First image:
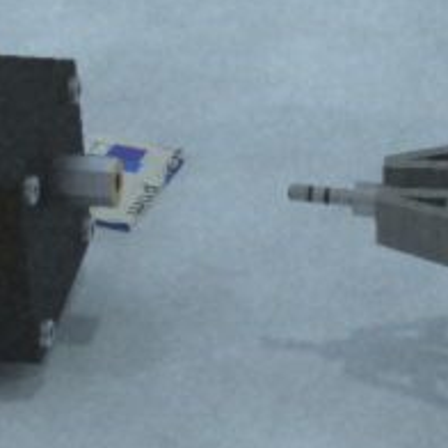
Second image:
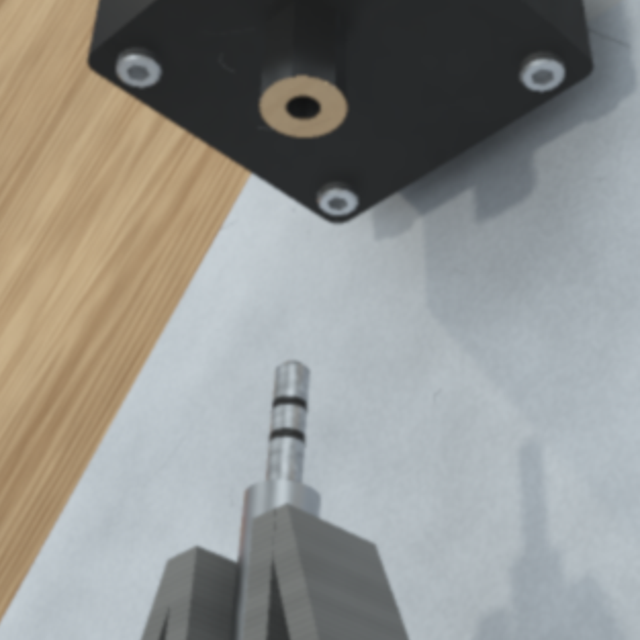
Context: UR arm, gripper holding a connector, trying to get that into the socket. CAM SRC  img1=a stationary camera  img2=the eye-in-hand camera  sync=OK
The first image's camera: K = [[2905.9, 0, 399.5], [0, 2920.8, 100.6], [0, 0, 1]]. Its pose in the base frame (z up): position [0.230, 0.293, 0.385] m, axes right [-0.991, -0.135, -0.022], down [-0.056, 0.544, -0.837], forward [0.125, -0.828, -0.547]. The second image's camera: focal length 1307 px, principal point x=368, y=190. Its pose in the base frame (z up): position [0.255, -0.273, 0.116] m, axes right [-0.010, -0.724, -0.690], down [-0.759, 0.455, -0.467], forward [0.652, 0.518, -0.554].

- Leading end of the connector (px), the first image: x=289, y=192
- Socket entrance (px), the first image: x=117, y=183
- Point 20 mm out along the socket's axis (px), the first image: x=211, y=189
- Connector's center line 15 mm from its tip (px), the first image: x=360, y=198
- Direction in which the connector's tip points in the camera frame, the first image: [-0.98, -0.09, 0.18]
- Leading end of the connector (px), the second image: x=293, y=367
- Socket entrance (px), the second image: x=303, y=107
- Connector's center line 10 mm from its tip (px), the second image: x=285, y=458
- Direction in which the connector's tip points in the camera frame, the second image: [0.04, -0.78, 0.62]
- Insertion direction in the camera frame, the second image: [0.00, -0.76, 0.65]
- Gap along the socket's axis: 36.5 mm
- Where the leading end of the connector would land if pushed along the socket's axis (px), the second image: x=304, y=104
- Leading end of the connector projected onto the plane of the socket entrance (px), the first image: x=117, y=180

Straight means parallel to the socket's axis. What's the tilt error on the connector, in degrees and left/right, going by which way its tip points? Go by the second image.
2° right

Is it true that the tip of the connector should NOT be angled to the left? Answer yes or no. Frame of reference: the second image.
no

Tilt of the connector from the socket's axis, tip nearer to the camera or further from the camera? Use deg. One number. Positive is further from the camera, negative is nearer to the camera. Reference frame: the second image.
-2

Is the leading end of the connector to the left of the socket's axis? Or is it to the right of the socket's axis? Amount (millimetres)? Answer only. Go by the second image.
Right, 0.1 mm

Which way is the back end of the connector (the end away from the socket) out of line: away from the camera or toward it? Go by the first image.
Toward it

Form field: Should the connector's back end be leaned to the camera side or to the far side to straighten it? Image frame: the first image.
The back end should be leaned 2° to the far side.
